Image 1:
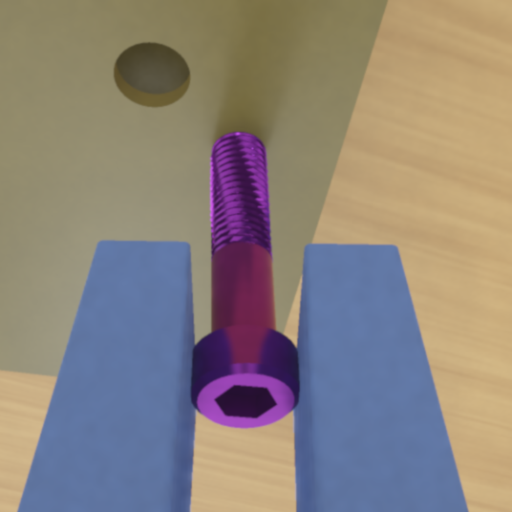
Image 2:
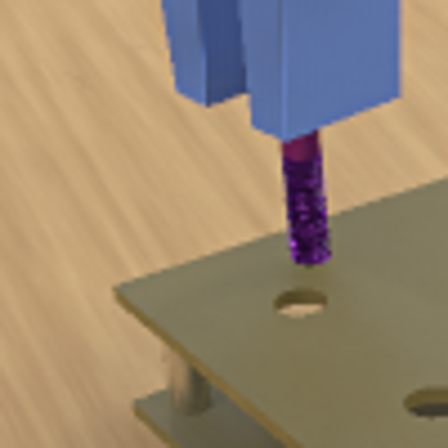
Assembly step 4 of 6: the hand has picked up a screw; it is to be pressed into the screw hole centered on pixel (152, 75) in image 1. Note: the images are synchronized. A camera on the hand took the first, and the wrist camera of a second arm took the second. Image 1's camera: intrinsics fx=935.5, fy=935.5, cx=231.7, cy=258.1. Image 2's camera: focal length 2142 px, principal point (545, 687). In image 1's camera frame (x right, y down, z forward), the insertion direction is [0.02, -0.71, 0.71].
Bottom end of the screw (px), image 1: (238, 151)
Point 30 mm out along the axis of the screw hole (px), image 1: (110, 359)
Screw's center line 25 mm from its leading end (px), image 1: (245, 385)
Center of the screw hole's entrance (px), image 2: (300, 302)
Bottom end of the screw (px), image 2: (310, 257)
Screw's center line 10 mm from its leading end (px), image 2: (303, 179)
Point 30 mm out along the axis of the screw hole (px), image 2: (274, 55)
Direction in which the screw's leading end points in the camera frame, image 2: [0.02, 0.81, 0.58]
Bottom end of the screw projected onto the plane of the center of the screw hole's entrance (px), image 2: (311, 259)
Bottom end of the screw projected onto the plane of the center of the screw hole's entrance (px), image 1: (238, 149)

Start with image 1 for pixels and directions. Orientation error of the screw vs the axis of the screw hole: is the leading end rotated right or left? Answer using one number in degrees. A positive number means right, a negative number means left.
-2

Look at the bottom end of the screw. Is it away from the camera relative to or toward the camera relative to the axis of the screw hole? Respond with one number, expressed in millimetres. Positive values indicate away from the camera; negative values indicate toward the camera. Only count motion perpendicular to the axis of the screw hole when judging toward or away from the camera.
7.0

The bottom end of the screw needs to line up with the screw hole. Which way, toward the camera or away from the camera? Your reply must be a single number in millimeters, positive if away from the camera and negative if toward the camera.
-7.0

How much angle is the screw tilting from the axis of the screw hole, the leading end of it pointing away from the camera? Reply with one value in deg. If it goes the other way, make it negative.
-2
